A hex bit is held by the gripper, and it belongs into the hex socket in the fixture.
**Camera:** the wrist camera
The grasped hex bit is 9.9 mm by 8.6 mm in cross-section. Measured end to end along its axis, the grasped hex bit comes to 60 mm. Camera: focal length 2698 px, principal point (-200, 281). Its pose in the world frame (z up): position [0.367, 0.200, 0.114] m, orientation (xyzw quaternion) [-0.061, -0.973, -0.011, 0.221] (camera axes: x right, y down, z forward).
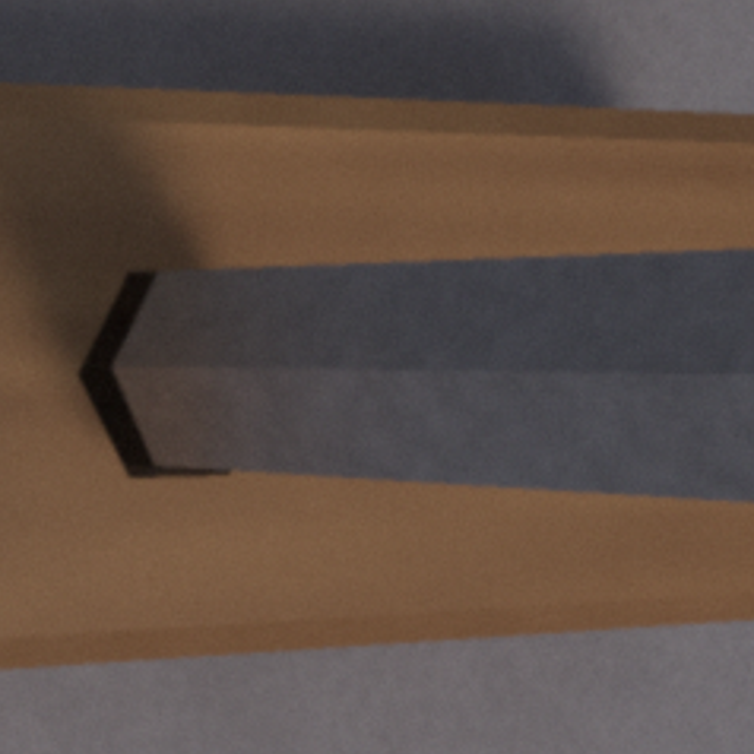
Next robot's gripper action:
Swing the hex bit's tail end 5° towards the camera, pivoting on its leading end. Twist it 2° counterclockwise, as seen from its tail end. Move the hex bit 0.6 mm away from the camera. Then guide it straight in.
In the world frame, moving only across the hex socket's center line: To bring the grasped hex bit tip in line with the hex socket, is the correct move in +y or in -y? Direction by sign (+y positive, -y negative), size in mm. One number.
+0.3
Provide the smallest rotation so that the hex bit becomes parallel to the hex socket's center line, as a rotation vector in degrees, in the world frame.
[0, 5, 0]
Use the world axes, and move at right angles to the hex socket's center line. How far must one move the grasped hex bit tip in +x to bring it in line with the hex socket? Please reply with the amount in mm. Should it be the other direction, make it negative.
-0.6
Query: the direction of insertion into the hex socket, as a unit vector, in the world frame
[0.00, 0.00, -1.00]
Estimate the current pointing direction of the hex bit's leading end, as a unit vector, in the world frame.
[0.09, 0.00, -1.00]
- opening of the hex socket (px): (179, 373)
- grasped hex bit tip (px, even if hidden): (192, 369)
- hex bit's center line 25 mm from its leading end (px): (627, 374)
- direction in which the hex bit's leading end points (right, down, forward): [-0.51, 0.02, 0.86]
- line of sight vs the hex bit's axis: 39°
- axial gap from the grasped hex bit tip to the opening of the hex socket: 2.0 mm
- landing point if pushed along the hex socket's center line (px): (167, 368)
